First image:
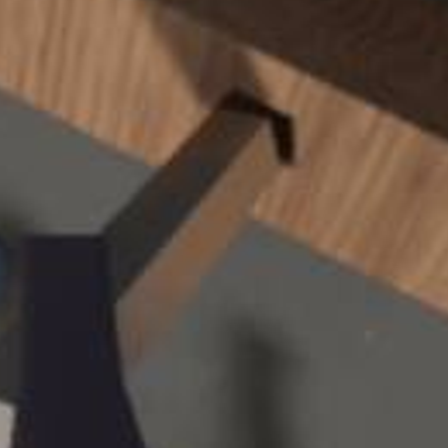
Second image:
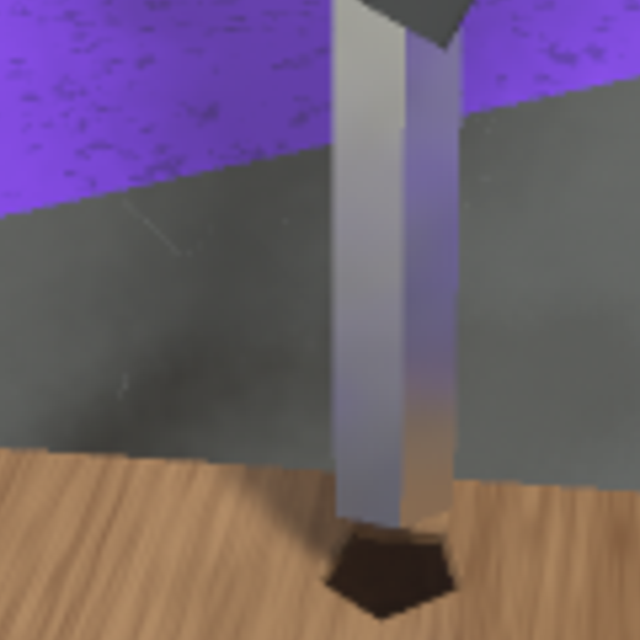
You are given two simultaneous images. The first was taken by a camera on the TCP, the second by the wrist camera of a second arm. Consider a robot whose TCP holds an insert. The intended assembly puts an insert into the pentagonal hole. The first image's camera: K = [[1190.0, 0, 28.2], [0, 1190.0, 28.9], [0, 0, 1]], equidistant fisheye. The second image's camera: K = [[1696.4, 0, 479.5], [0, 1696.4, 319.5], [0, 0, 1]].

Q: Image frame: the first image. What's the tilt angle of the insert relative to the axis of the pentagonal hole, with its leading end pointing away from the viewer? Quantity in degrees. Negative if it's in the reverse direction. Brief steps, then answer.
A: If it were straight, the insert would be seen about 49° from end-on
It's seen about 32° from end-on
Its back end leans 49 - 32 = 17° toward the viewer, so its leading end points away from the viewer
Answer: 17

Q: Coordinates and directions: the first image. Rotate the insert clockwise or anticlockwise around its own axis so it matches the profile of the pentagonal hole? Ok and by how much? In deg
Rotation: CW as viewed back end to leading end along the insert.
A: Clockwise, 16 deg

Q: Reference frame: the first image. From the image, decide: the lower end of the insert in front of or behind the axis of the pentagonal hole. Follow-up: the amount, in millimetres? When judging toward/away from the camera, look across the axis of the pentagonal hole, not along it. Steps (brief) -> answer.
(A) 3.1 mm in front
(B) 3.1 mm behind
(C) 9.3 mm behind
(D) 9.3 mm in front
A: The first image: leading end at (238, 147), pentagonal hole at (251, 133)
The second image: leading end at (391, 504), pentagonal hole at (390, 565)
Let g be the gap along the axis, d the offset away from the first image's camera, and s the offset to the right in the first image
s ≈ -0.6 mm
In the first image it looks 2.8 mm out along the axis: 0.75 g + 0.66 d = 2.8
In the second image it looks 6.9 mm out along the axis: 0.73 g - 0.65 d - 0.21 s = 6.9
Solving: g = 6.5 mm, d = -3.1 mm
Answer: A
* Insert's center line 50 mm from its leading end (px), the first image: (92, 322)
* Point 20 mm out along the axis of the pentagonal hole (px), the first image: (196, 221)
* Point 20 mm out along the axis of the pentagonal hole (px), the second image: (386, 428)
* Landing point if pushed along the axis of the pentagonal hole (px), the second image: (393, 547)
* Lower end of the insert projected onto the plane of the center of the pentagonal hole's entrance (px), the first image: (255, 120)
